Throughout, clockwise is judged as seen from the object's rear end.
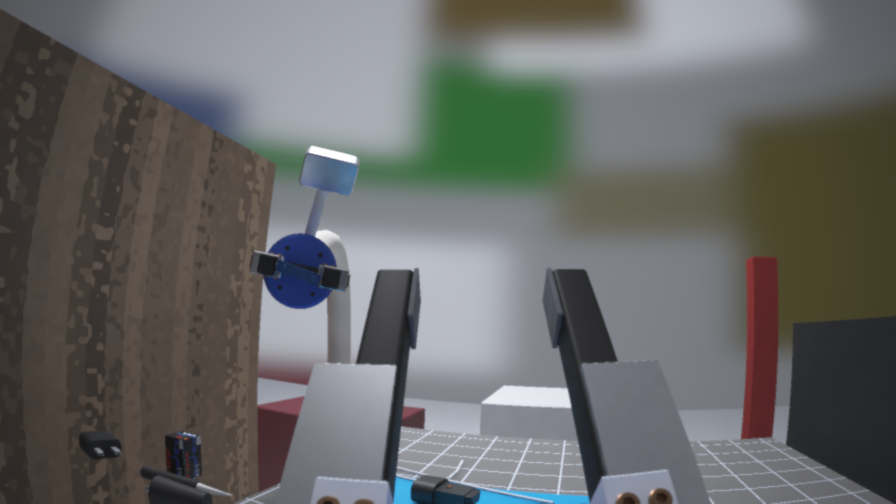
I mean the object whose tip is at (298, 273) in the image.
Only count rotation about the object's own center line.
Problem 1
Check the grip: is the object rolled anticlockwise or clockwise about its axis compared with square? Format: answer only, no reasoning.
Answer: anticlockwise
